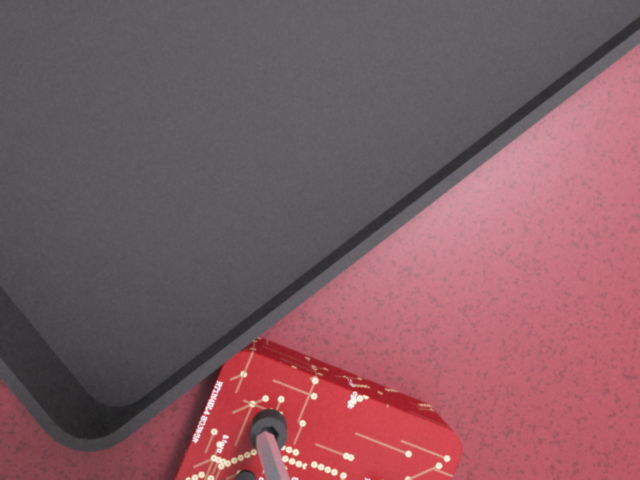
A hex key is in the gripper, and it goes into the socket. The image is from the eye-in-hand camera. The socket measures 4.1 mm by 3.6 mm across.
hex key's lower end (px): (264, 440)
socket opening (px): (268, 436)
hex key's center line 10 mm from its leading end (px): (273, 465)
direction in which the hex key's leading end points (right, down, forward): [-0.24, -0.11, 0.97]
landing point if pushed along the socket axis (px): (265, 426)

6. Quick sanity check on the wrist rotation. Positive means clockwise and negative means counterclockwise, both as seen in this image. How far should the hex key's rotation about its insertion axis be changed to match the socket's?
23°

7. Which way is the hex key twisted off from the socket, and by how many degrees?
Counterclockwise, 23°

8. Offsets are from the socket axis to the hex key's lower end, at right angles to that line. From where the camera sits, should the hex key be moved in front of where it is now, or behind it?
behind

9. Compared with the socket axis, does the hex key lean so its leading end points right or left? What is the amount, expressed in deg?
9 degrees left

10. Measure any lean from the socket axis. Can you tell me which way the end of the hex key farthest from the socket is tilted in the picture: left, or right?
Right

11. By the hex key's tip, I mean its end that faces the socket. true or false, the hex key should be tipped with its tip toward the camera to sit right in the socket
false

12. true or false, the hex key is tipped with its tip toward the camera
true
